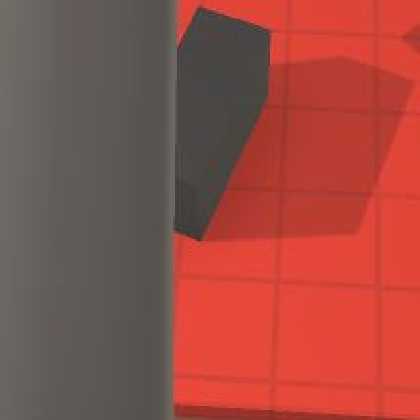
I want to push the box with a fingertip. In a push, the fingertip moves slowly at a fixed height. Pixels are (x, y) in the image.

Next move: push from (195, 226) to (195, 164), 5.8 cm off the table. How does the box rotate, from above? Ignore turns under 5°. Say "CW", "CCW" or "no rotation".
no rotation
